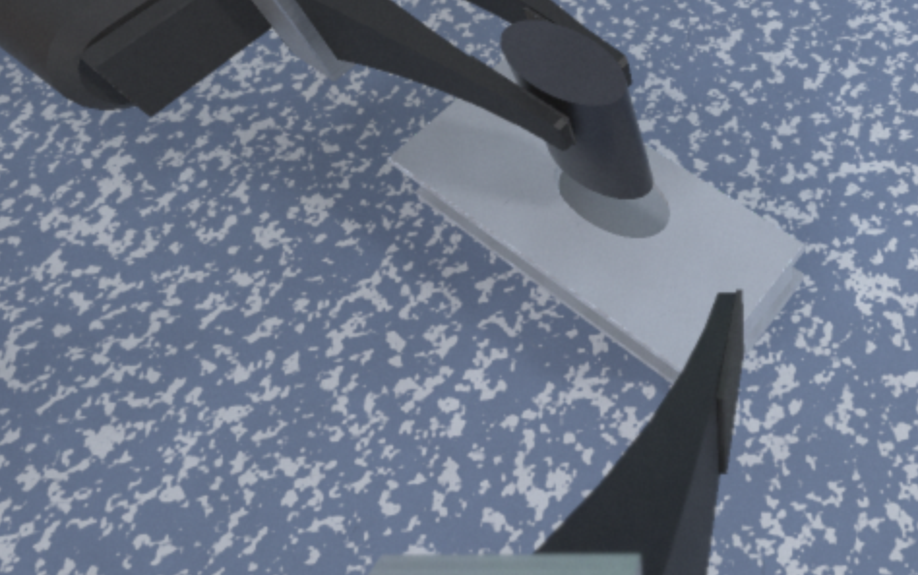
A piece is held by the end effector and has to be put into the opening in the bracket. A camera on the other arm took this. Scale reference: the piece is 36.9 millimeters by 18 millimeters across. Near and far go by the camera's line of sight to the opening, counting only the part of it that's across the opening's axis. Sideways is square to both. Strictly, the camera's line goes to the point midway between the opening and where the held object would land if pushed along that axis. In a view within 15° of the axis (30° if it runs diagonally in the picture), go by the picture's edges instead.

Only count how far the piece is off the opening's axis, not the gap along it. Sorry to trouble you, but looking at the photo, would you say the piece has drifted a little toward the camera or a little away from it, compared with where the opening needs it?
away

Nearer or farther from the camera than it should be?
farther

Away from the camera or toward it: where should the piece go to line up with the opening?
Toward it
